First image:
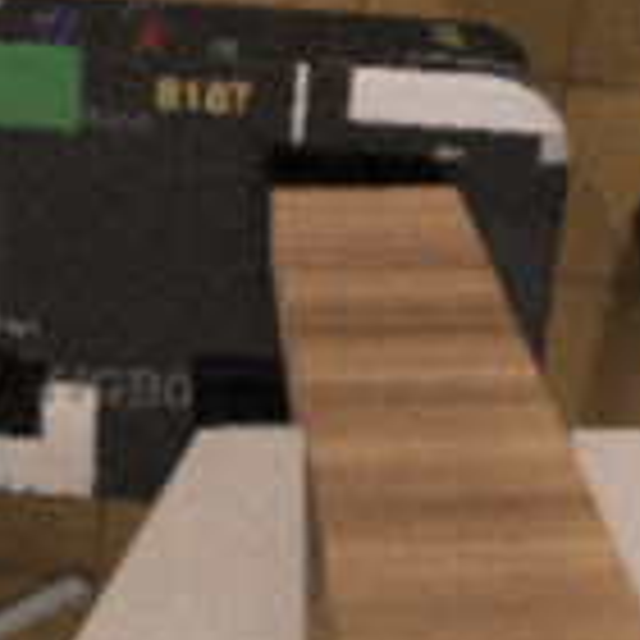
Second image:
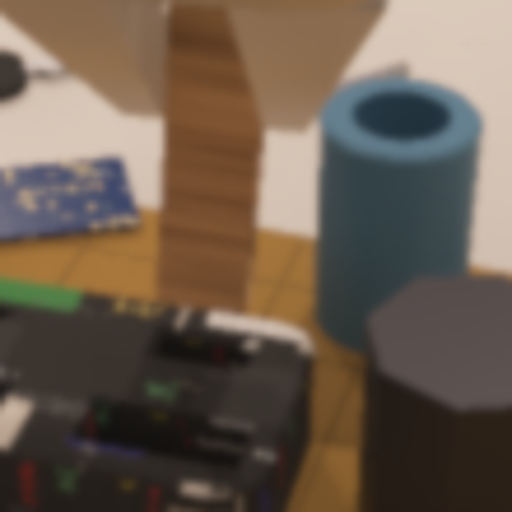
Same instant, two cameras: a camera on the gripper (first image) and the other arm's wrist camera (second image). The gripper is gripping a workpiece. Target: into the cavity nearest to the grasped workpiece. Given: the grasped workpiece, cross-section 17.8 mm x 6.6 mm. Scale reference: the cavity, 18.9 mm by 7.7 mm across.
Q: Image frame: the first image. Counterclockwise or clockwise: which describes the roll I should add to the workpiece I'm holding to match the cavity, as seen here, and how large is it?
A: Clockwise, 3.8°.

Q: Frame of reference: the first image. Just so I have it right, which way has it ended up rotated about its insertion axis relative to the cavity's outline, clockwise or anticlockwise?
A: Anticlockwise

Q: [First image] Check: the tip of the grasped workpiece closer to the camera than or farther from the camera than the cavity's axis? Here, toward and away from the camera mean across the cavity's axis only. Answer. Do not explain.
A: Closer

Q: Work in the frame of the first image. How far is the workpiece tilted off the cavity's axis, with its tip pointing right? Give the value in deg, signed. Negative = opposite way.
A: -3.9

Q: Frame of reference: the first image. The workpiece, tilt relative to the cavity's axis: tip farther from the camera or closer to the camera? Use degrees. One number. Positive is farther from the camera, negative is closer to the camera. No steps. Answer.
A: -1.0

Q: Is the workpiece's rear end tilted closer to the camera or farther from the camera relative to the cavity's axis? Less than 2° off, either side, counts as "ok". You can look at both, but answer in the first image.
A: ok
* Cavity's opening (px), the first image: [358, 191]
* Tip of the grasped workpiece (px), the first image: [362, 219]
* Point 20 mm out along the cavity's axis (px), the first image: [365, 266]
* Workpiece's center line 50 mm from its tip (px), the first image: [439, 491]
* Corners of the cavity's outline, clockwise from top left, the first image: [269, 149], [453, 162], [445, 232], [264, 219]
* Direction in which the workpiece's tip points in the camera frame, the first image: [-0.07, -0.37, 0.93]
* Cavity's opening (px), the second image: [202, 348]
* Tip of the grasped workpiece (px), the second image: [203, 300]
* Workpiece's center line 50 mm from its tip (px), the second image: [218, 79]
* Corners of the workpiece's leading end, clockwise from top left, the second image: [163, 282], [251, 298], [244, 318], [155, 302]
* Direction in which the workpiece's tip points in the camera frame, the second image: [-0.05, 0.79, 0.61]
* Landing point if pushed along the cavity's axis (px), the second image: [203, 344]
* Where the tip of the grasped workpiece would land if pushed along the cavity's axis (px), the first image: [359, 180]
